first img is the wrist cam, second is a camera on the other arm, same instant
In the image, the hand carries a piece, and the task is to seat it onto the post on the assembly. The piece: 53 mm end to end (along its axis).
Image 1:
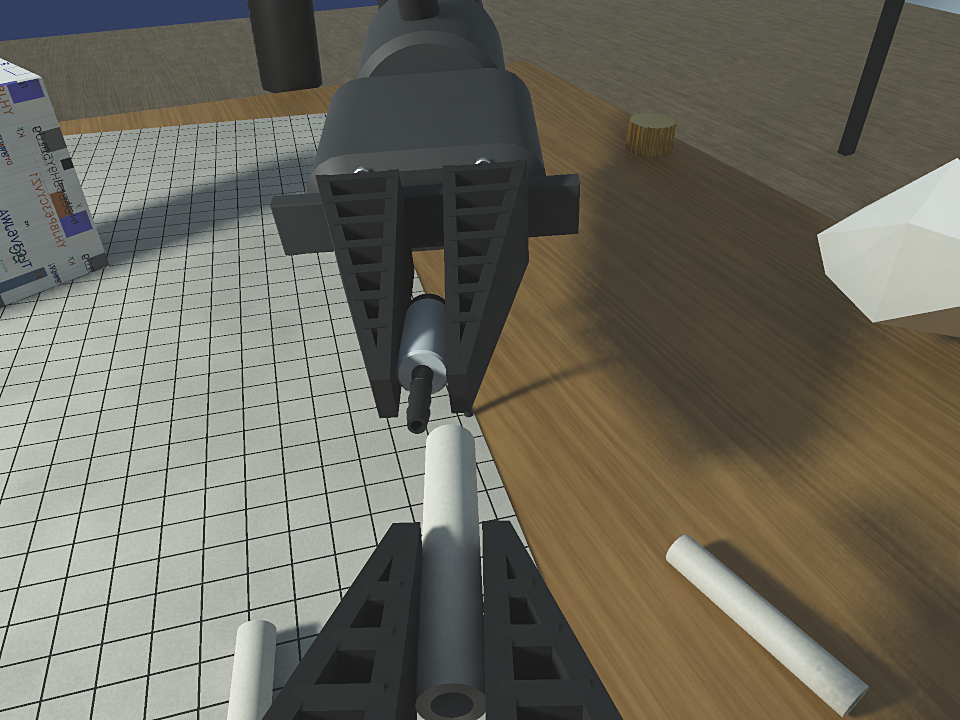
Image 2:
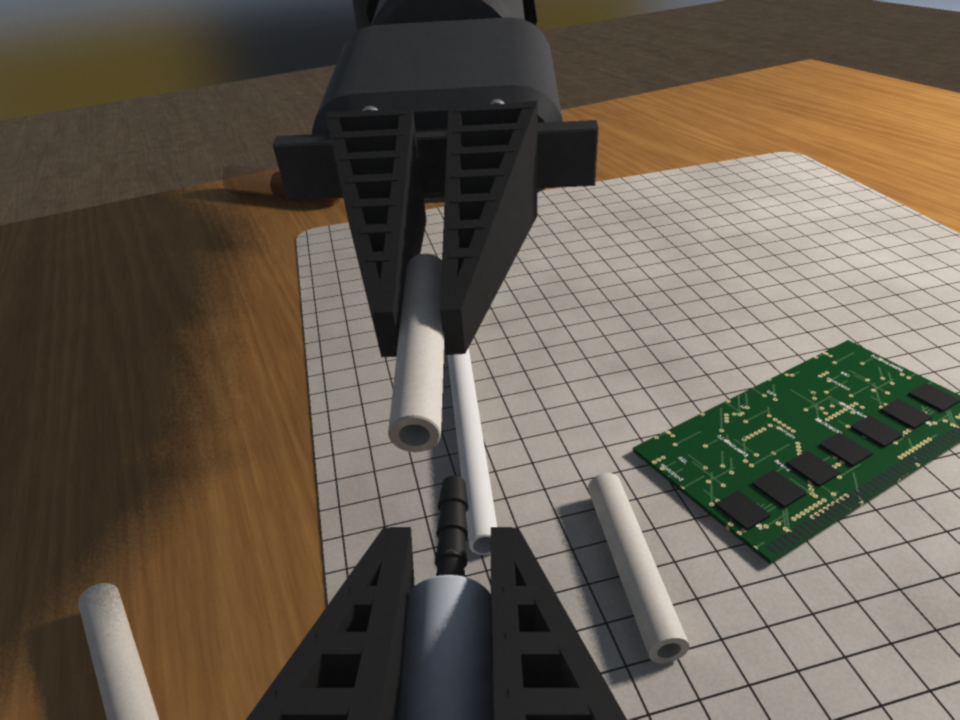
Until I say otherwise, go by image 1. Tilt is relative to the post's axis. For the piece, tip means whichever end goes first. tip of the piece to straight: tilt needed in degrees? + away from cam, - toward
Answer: +3°
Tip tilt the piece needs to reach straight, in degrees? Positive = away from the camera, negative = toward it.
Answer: +3°
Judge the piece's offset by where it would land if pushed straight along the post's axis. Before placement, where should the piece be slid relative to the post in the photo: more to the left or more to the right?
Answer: It should be slid more to the left.
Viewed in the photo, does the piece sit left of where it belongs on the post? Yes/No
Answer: No
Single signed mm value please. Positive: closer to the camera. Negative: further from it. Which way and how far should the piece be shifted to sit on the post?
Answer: -2.9
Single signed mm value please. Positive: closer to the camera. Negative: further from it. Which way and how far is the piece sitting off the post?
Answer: 2.9
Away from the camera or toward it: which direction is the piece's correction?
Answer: Away from the camera.
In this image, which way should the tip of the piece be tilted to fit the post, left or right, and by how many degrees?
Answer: Right, 2 degrees
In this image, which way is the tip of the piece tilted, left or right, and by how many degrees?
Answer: Left, 2 degrees
